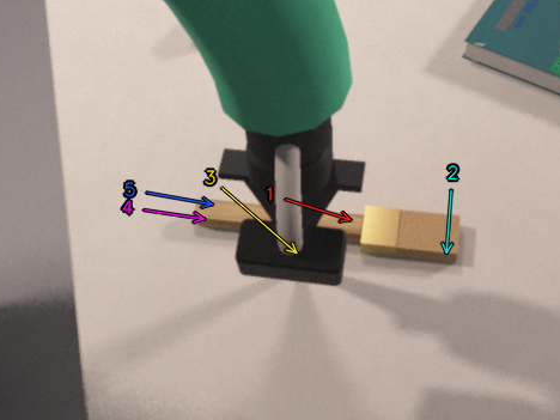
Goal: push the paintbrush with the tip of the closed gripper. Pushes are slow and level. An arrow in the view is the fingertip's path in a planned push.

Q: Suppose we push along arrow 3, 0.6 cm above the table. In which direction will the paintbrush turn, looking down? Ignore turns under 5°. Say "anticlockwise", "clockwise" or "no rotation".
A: anticlockwise
